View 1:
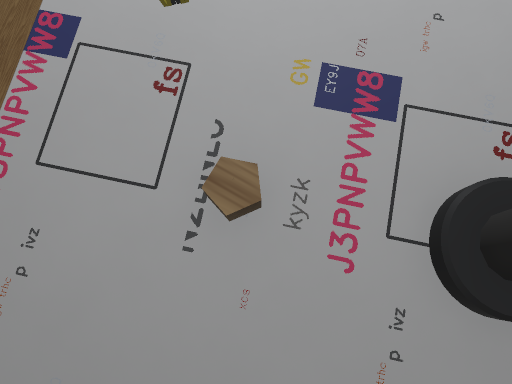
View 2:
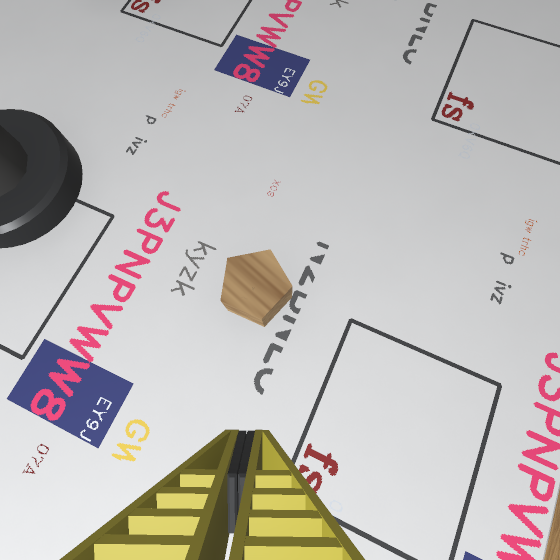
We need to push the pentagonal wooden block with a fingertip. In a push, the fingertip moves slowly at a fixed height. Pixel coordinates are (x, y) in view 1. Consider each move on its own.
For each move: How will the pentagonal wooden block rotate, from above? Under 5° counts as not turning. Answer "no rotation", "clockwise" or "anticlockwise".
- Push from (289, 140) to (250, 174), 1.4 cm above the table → no rotation
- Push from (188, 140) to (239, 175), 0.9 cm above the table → clockwise
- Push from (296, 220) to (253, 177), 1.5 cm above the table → anticlockwise
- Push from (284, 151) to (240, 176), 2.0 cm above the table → anticlockwise
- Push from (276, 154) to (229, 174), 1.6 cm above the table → anticlockwise
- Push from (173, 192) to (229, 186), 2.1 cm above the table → no rotation
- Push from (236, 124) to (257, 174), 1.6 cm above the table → clockwise
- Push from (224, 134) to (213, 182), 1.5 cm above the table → anticlockwise
